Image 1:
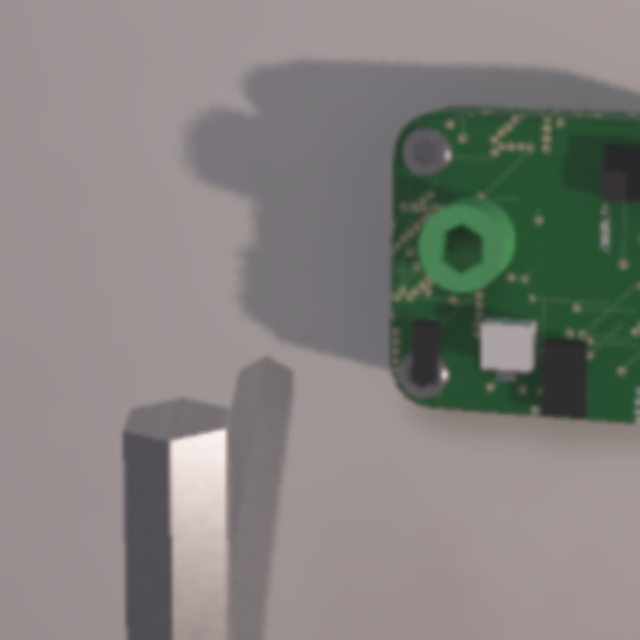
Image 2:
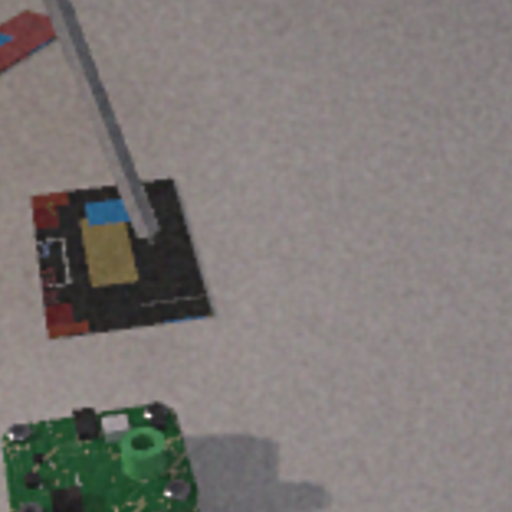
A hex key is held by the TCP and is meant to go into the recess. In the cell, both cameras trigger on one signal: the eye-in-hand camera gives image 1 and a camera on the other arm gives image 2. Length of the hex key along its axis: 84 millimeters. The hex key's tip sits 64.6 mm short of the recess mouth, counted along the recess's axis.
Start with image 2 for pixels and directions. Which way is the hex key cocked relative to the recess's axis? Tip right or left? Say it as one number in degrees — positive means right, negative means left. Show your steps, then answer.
Tip at (148, 231)
50 mm back along its center line: (75, 47)
If it were straight, that would be at (135, 44)
The difference has a component of 60.4 px left
At about 4.54 px/mm, that's 60.4 / 4.54 = 13.3 mm
Its tail end leans asin(13.3 / 50) = 15° that way, so its tip points right
Answer: 15

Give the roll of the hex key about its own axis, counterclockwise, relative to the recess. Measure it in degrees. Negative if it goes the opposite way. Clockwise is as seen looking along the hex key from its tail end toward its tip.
0

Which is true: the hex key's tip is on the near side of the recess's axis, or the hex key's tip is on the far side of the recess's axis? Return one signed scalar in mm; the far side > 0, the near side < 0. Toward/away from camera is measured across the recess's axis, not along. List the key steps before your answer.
Image 2: tip at (148, 231), recess at (142, 442)
Image 1: tip at (266, 384), recess at (461, 248)
Let g be the gap along the axis, d the offset away from image 2's camera, and s the offset to the right in image 2
s ≈ 6.3 mm
In image 2 it looks 49.7 mm out along the axis: 0.72 g + 0.69 d - 0.01 s = 49.7
In image 1 it looks -1.4 mm across the axis (down is positive): 0.7 d - 0.72 s = -1.4
Solving: g = 64.8 mm, d = 4.5 mm
Answer: 4.5

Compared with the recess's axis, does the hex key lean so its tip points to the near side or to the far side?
near side
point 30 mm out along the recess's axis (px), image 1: (409, 288)
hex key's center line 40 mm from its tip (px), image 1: (236, 564)
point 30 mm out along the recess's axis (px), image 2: (133, 356)
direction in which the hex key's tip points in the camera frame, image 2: [0.26, 0.83, 0.50]
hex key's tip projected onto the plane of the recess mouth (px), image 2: (164, 428)
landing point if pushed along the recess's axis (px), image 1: (412, 273)

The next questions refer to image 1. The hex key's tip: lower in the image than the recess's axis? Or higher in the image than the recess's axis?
lower
